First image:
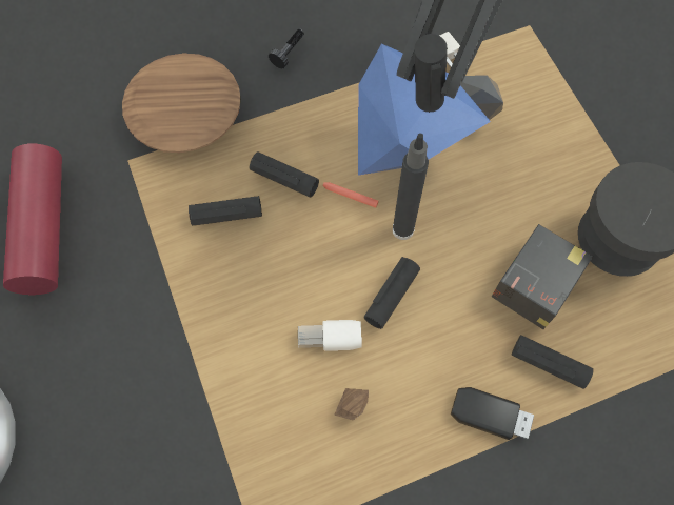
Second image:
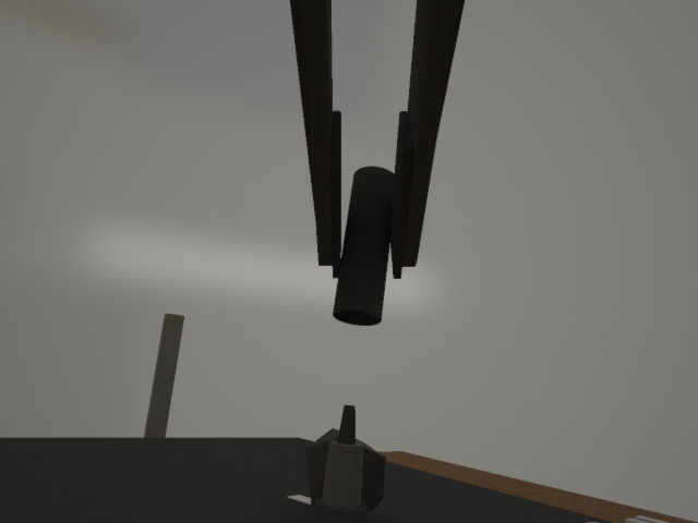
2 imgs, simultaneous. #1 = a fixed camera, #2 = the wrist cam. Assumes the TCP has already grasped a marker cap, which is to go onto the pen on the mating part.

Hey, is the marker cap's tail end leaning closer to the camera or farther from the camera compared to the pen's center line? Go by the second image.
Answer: farther

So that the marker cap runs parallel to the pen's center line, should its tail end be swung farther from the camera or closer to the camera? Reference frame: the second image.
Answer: closer

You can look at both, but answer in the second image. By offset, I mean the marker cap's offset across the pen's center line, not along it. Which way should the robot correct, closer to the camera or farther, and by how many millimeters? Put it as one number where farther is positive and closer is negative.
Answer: +5.5 mm
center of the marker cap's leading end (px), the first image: (430, 99)
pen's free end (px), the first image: (420, 135)
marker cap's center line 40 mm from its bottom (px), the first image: (430, 54)
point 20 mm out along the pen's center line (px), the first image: (424, 112)
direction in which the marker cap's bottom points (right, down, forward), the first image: [0.11, 0.25, 0.96]
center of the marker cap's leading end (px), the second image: (356, 318)
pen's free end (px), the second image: (349, 405)
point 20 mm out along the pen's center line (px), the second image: (355, 332)
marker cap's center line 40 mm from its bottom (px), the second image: (373, 192)
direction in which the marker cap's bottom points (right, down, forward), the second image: [-0.13, 0.91, -0.39]
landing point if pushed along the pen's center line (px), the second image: (349, 406)
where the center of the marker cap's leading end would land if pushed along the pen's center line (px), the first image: (424, 127)

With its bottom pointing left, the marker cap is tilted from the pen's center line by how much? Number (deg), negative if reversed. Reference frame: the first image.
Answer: -5

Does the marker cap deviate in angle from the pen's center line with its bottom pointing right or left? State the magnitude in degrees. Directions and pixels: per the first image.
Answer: right, 5 degrees
